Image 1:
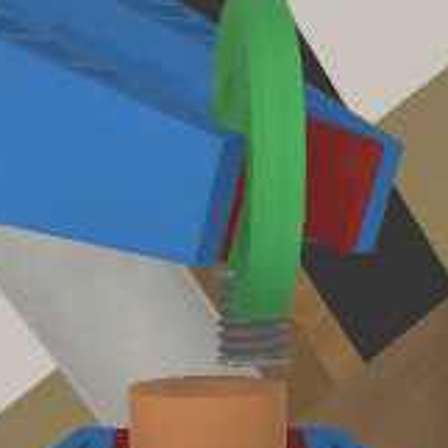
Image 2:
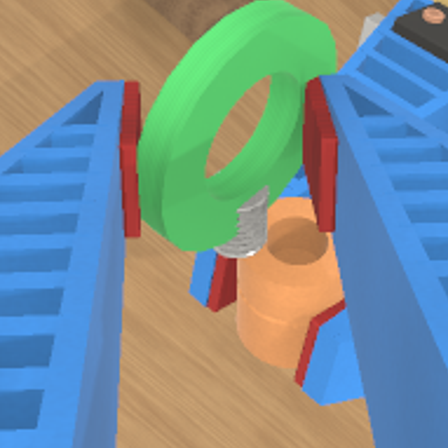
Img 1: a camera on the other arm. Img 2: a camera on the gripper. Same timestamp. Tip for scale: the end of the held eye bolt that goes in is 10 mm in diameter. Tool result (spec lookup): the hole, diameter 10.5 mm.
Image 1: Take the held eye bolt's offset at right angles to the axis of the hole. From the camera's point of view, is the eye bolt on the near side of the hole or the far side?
The far side.

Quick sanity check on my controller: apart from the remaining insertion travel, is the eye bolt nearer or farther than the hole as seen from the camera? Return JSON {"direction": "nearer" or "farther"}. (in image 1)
{"direction": "farther"}

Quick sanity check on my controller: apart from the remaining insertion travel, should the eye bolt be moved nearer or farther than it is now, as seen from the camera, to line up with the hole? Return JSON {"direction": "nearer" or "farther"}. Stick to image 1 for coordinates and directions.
{"direction": "nearer"}

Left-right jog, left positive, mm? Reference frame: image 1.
5.9 mm

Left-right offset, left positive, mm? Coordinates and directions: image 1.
-5.9 mm

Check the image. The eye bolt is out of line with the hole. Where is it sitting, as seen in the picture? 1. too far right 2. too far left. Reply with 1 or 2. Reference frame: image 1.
1
